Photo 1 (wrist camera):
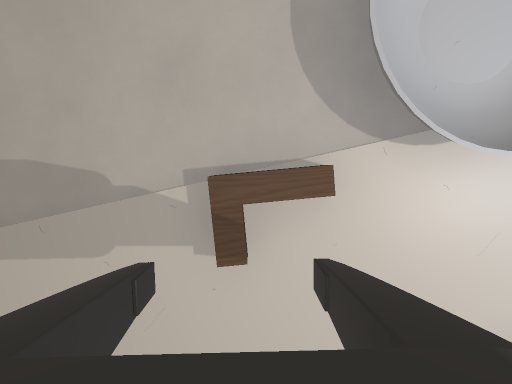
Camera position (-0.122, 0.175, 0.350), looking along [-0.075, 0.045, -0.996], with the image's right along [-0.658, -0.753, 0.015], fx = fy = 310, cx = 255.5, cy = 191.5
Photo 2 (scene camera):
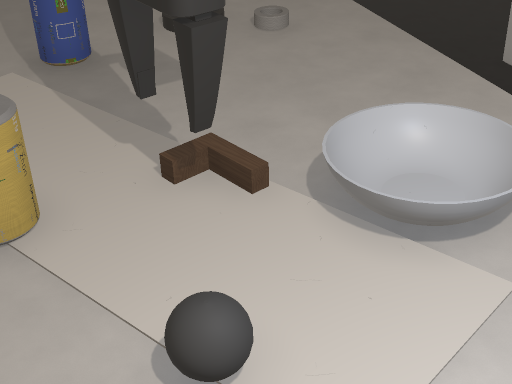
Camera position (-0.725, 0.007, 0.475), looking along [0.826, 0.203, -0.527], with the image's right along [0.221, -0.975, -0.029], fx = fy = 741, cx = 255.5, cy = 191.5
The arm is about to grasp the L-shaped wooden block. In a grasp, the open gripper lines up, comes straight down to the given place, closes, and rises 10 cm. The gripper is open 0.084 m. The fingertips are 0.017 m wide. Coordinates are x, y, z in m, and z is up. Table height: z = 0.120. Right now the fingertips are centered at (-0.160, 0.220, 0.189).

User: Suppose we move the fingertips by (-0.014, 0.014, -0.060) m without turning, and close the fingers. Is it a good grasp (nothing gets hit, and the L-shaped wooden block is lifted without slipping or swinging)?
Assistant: No
